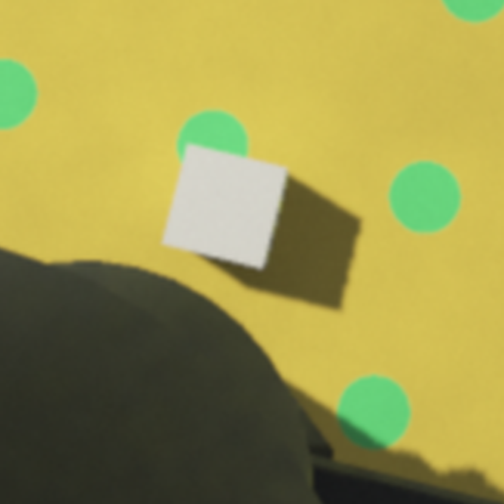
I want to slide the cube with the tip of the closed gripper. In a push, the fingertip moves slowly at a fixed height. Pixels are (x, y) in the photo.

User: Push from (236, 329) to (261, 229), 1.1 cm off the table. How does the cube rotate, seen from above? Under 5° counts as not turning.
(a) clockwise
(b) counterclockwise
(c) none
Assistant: b

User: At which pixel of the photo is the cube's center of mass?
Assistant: (229, 206)

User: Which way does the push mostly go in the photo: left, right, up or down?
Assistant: up
